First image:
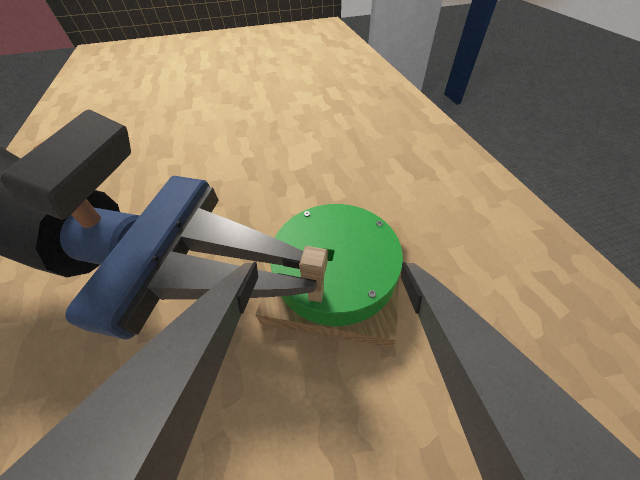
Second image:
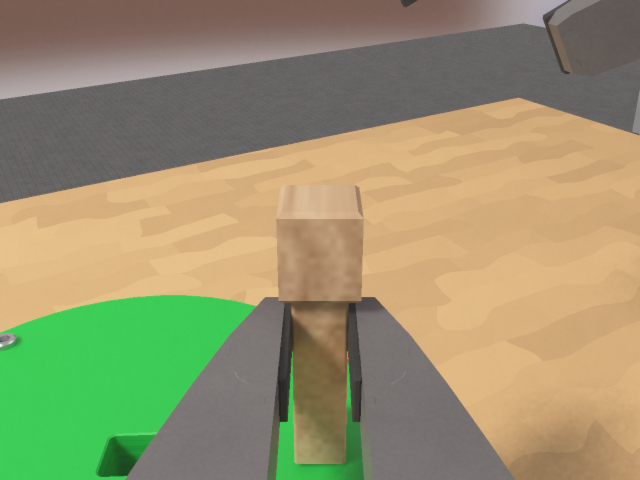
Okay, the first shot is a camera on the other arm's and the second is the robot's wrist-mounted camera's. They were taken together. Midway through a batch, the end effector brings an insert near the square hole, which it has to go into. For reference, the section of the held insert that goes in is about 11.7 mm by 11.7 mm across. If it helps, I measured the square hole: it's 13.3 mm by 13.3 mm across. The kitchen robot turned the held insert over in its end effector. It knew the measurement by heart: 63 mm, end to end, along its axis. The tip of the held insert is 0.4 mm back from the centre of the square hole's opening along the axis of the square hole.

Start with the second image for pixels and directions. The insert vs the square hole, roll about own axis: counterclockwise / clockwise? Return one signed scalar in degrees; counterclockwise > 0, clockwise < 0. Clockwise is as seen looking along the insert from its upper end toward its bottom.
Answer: -1
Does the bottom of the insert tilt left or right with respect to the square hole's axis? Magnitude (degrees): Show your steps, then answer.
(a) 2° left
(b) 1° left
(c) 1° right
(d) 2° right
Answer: Bottom at (319, 447)
50 mm back along its center line: (319, 258)
If it were straight, that would be at (312, 261)
The difference has a component of 8.3 px right
At about 4.83 px/mm, that's 8.3 / 4.83 = 1.7 mm
Its upper end leans asin(1.7 / 50) = 2° that way, so its bottom points left
=> a
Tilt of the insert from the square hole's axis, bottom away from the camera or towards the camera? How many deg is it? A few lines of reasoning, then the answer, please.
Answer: If it were straight, the insert would be seen about 46° from end-on
It's seen about 48° from end-on
Its upper end leans 48 - 46 = 2° away from the camera, so its bottom points towards the camera
=> 2° towards
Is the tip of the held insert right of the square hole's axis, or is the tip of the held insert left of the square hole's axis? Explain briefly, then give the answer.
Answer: Bottom at (319, 447), square hole at (131, 453)
Gap along the axis ≈ 0.4 mm
Pushed straight in, it lands at (320, 448)
Its miss has a component of 187.9 px right
Scale that way ≈ 4.29 px/mm
Offset = 187.9 / 4.29 = 43.8 mm
=> right
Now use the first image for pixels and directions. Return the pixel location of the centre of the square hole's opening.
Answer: (326, 254)
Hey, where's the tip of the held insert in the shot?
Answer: (316, 295)
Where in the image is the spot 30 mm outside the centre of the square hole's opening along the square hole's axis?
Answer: (326, 235)
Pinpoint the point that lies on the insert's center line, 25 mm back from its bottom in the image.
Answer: (315, 282)
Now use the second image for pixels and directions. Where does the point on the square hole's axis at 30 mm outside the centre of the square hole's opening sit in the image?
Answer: (110, 349)
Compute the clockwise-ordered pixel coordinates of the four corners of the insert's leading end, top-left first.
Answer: (297, 432), (342, 432), (343, 463), (296, 463)
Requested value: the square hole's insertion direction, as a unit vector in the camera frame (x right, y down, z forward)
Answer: [0.03, 0.89, 0.45]
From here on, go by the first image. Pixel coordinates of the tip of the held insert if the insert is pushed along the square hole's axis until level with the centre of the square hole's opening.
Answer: (316, 295)
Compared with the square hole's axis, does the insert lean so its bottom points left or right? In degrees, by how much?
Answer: 1° left
